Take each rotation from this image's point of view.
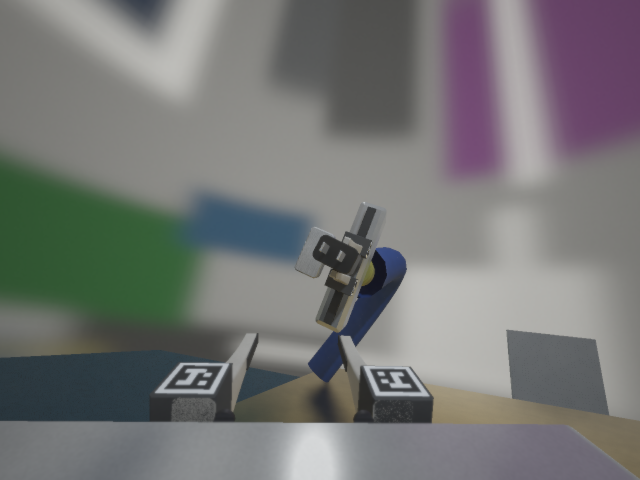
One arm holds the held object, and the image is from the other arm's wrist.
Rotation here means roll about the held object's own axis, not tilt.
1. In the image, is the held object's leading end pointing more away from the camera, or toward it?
toward

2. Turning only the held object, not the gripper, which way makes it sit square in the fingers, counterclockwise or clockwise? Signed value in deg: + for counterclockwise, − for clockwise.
+6

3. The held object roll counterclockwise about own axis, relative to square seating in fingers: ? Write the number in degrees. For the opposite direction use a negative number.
-6
